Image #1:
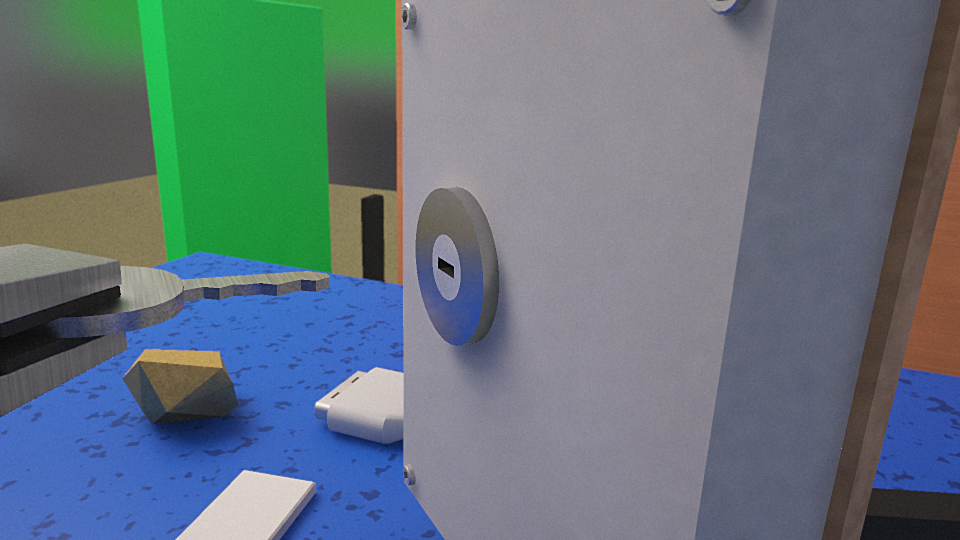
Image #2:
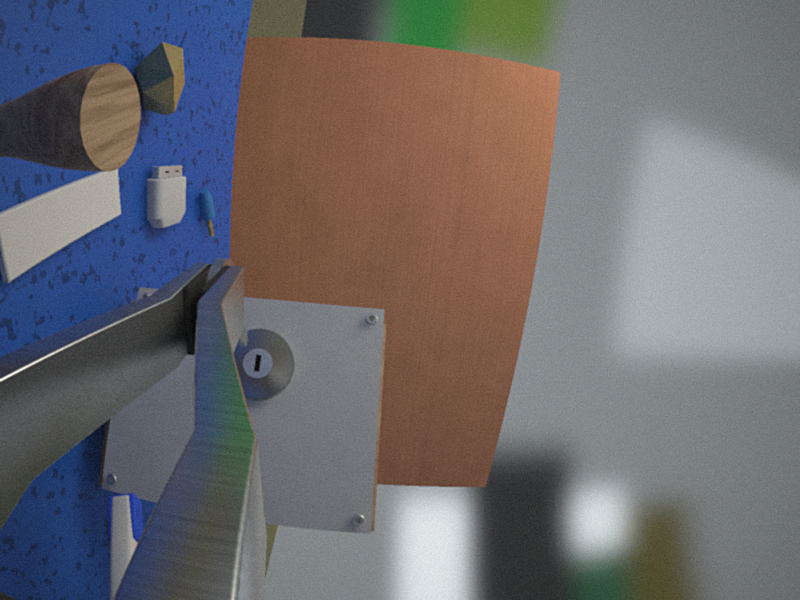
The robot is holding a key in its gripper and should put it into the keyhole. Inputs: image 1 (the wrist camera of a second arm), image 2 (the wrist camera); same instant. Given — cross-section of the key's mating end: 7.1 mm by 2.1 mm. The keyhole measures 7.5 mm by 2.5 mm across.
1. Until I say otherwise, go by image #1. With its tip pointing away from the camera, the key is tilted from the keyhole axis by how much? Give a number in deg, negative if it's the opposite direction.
+1

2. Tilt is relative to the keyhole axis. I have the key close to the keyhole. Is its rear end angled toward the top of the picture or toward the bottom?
Top

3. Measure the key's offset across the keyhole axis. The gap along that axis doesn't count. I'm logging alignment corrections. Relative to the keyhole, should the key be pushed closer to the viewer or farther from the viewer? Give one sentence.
It should be pushed closer to the viewer.

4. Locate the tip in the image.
[328, 280]

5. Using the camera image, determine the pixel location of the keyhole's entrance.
[446, 267]

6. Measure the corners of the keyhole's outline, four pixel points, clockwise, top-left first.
[438, 256], [454, 266], [454, 278], [438, 268]

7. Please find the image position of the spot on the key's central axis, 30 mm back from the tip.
[149, 294]

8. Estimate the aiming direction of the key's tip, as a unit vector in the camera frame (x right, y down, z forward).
[0.88, -0.07, 0.46]

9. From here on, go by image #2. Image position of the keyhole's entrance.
[257, 363]

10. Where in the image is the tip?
[244, 341]

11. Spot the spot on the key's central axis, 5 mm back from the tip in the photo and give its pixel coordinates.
[242, 337]

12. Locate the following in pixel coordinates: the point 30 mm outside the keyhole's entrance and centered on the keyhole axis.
[240, 342]

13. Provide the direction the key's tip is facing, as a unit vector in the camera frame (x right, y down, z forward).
[-0.15, 0.39, 0.91]

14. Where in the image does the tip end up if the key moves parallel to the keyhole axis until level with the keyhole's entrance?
[257, 357]

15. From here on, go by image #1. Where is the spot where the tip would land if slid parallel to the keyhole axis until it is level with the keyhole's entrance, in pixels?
[441, 267]
